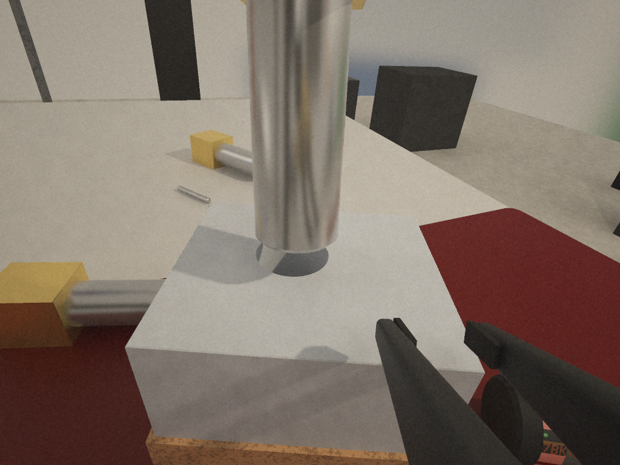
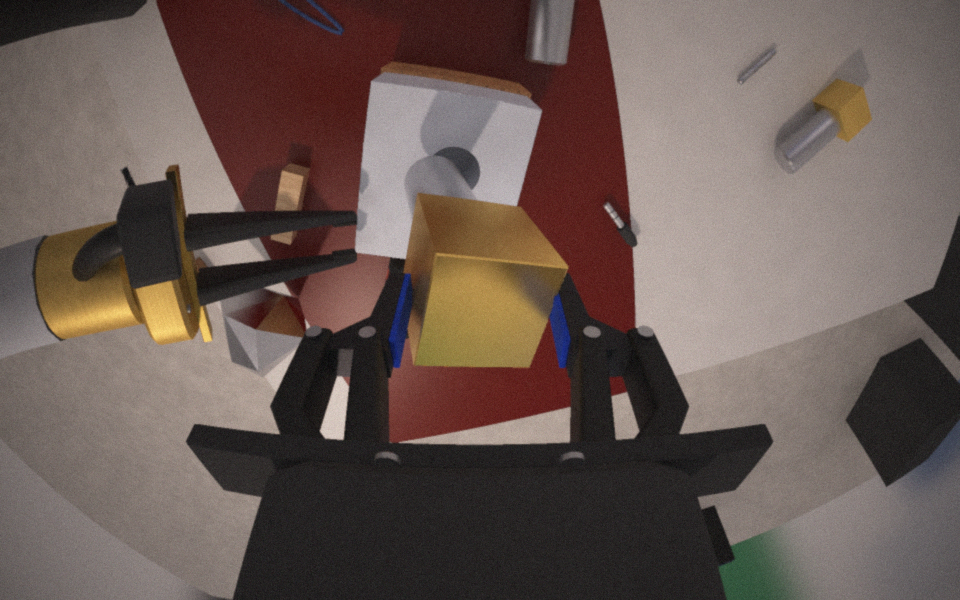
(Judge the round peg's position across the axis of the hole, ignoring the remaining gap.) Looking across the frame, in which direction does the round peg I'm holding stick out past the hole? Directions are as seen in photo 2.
To the left.
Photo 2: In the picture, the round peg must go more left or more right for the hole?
More right
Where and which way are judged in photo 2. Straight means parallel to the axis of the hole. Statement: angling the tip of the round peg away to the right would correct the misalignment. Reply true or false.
true
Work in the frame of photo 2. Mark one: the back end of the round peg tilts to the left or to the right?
right
